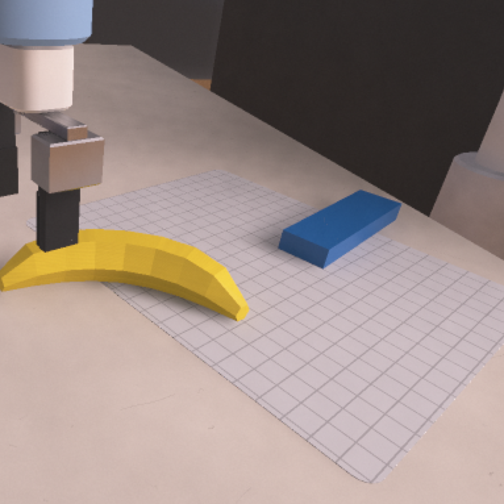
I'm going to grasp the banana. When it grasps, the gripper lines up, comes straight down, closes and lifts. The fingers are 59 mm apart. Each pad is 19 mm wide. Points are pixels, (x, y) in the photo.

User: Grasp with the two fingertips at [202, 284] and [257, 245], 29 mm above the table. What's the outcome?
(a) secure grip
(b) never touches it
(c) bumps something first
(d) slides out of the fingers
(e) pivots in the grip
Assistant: b
